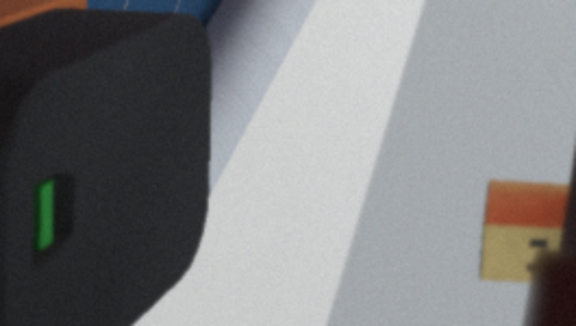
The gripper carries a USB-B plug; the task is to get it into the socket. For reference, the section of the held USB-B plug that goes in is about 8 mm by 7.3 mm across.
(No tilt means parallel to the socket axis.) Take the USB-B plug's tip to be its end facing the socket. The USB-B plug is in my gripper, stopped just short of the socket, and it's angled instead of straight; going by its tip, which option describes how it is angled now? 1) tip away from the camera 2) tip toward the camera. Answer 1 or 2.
2
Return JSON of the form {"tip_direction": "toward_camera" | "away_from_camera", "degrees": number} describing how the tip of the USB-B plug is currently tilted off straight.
{"tip_direction": "toward_camera", "degrees": 8}
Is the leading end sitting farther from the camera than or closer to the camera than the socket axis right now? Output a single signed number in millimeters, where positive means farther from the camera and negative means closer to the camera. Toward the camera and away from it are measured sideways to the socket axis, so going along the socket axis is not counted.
1.4
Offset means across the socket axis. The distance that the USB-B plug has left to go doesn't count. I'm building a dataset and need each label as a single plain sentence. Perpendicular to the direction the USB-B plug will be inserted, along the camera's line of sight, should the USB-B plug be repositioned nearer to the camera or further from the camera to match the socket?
It should be repositioned nearer to the camera.
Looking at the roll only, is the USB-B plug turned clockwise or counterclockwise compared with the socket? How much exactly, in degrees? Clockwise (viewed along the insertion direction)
26° counterclockwise
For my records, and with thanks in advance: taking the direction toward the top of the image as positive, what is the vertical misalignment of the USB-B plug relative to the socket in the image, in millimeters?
+1.0 mm
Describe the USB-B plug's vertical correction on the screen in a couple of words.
Move it down
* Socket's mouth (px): (54, 215)
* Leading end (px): (483, 225)
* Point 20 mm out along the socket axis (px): (249, 224)
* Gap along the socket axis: 43.7 mm
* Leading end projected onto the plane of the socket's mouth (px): (62, 205)
